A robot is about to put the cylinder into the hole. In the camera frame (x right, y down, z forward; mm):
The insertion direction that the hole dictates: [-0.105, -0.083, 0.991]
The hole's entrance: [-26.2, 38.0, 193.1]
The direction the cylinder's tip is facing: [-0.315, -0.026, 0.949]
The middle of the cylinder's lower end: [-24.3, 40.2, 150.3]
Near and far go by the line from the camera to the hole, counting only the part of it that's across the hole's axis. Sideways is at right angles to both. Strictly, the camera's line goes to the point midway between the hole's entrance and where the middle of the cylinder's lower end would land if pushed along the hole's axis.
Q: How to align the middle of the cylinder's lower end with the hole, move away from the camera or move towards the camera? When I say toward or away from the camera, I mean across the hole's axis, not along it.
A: Away
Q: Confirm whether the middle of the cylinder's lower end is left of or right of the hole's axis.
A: Left
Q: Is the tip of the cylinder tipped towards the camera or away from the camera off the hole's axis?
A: Away
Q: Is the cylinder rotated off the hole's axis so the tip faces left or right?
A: Left
